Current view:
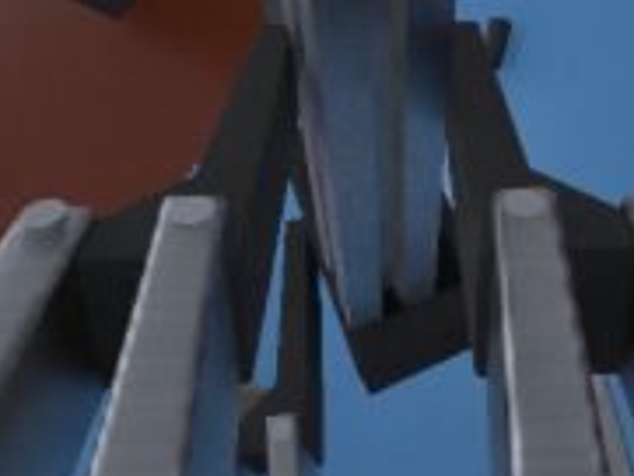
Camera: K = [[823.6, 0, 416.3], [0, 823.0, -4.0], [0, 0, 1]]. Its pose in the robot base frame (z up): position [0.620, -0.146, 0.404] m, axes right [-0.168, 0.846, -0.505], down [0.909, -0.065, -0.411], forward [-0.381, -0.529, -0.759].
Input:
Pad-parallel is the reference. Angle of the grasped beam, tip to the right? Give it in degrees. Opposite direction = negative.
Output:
0
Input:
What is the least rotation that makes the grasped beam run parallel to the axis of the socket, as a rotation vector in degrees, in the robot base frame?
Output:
[5, 5, -1]
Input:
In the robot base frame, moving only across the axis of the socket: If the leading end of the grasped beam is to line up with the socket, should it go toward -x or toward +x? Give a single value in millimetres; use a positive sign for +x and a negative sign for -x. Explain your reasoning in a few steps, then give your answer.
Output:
Move to the right ≈ 7.9 mm, along [-0.48, 0.75, -0.45]
Move away from the viewer ≈ 1.2 mm, along [-0.84, -0.54, -0.01]
x: 7.9 × -0.48 + 1.2 × -0.84 = -4.8 mm
Answer: -4.8
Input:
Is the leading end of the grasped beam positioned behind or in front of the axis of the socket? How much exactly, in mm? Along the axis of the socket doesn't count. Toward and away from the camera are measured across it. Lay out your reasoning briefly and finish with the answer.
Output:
Tip at (376, 272), socket at (408, 258)
Gap along the axis ≈ 1.6 mm
Pushed straight in, it lands at (377, 275)
Its miss has a component of 5.2 px toward the viewer
Scale that way ≈ 4.18 px/mm
Offset = 5.2 / 4.18 = 1.2 mm
Answer: in front, 1.2 mm
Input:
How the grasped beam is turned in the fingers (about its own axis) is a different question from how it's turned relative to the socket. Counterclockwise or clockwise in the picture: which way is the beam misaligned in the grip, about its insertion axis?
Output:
counterclockwise
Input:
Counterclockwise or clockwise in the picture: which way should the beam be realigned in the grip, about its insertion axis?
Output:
clockwise
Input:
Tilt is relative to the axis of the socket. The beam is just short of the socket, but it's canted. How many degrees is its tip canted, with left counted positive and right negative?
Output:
+7°
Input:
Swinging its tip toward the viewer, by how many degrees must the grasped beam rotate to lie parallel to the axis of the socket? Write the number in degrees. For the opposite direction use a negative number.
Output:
-2
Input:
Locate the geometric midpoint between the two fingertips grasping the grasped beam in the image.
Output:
(370, 71)
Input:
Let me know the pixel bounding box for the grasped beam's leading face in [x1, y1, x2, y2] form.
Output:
[321, 220, 433, 330]
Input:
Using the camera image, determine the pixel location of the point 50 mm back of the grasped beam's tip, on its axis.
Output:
(371, 159)
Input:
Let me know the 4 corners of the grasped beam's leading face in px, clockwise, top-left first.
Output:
(321, 250), (400, 220), (433, 295), (350, 330)
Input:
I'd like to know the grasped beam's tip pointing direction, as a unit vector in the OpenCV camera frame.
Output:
[-0.02, 0.67, 0.74]
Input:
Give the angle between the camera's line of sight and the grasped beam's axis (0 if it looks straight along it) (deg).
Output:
23 degrees
